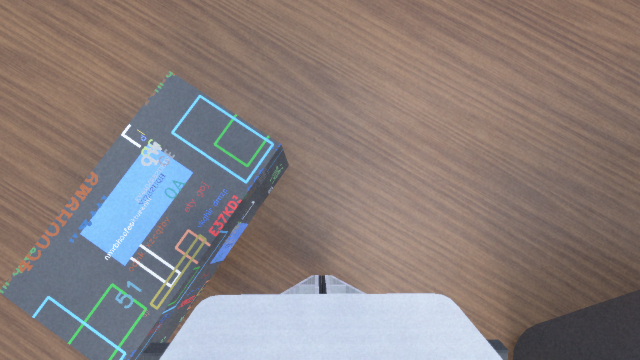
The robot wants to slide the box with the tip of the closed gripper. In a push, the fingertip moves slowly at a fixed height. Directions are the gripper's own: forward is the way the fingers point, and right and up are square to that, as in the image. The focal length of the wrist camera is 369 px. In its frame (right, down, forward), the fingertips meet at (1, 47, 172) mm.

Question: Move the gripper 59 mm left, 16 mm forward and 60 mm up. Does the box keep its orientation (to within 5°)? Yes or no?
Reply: No

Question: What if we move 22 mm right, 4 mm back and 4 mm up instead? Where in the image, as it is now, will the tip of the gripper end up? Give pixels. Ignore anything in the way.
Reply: (369, 276)

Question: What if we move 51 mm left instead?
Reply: (212, 282)
